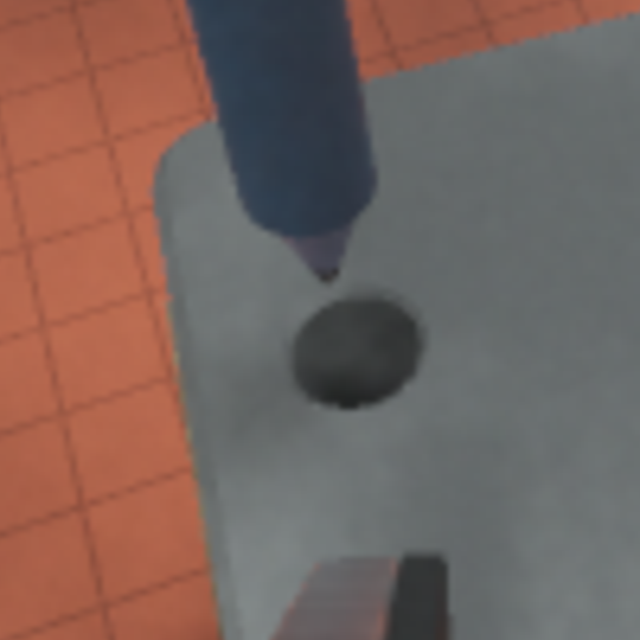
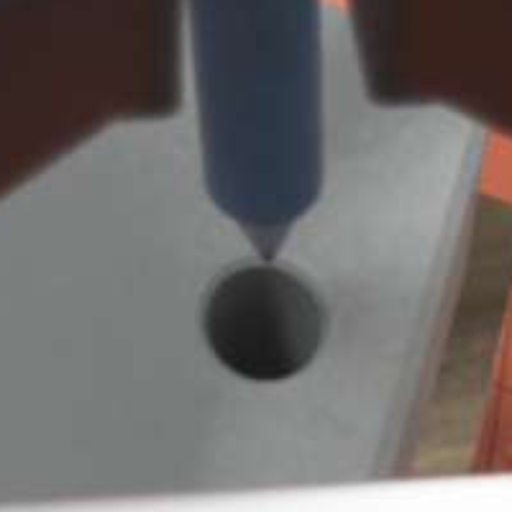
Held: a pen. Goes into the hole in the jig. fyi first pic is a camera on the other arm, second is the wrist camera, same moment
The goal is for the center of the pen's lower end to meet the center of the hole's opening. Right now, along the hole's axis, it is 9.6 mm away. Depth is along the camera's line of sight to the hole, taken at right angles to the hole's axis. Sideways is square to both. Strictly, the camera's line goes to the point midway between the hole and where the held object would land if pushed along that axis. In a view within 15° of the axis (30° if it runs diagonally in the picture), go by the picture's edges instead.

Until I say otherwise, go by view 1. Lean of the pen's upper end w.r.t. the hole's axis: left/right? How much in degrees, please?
Right, 3 deg
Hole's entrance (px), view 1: x=354, y=346
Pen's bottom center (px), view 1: x=329, y=279
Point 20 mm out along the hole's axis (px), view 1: x=306, y=196
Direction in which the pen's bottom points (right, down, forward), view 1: [-0.01, 0.62, 0.79]
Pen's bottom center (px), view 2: x=268, y=257
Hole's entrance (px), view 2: x=263, y=317
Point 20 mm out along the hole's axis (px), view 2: x=267, y=182
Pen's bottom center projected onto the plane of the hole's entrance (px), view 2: x=266, y=319
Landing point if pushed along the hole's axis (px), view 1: x=351, y=347
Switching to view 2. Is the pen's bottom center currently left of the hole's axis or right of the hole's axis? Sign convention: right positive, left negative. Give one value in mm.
0
